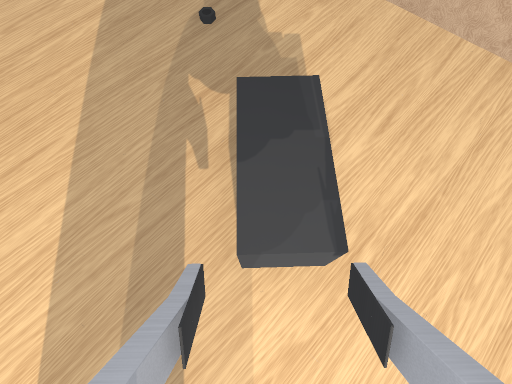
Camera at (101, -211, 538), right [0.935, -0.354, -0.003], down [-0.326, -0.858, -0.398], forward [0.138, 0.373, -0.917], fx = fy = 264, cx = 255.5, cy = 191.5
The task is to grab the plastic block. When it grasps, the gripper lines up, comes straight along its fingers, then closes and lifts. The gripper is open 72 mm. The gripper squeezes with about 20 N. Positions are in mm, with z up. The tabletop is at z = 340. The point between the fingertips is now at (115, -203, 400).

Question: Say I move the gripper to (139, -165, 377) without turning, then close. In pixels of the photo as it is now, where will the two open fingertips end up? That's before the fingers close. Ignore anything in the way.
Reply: (230, 210) and (341, 209)

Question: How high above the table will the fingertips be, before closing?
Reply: 37 mm

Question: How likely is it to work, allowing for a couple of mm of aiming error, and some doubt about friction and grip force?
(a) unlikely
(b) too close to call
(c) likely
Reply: c

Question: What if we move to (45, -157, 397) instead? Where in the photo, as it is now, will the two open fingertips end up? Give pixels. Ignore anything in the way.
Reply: (55, 244) and (189, 243)

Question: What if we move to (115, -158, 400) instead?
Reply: (181, 201) and (310, 200)

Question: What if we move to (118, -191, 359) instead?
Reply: (214, 266) and (323, 265)

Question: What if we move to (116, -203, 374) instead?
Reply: (213, 284) and (335, 283)

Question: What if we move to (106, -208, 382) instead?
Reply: (197, 296) and (328, 296)

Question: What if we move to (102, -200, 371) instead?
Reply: (191, 288) and (312, 287)
